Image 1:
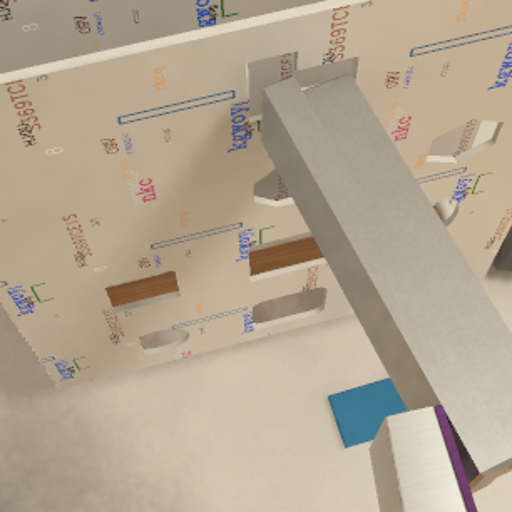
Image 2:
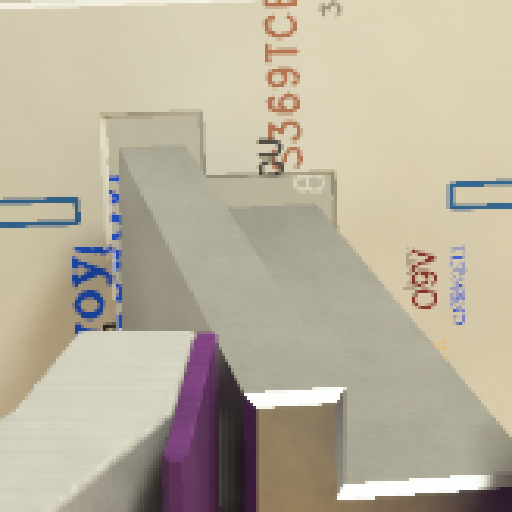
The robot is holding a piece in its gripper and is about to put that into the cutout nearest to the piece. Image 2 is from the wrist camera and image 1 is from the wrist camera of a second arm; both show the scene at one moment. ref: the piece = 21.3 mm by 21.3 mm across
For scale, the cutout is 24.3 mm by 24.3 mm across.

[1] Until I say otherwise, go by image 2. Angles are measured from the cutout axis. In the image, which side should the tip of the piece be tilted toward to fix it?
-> Right
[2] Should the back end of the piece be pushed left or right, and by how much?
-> Left, 9.9°
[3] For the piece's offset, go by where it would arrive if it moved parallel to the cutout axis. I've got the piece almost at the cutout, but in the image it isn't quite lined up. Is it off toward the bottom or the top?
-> bottom
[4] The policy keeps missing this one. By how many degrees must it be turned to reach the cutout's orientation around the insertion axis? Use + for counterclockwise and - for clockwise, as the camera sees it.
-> 1.7°
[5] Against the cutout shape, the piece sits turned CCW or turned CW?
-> CW
